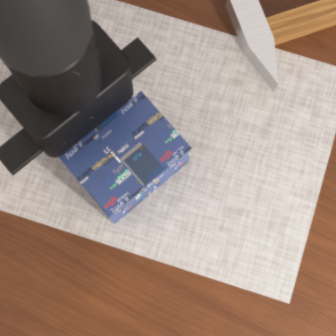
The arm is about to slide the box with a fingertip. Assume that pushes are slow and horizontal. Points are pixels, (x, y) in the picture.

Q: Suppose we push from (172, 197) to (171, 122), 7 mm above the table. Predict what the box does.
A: It slides, and turns counterclockwise by about 35° (seen from above).
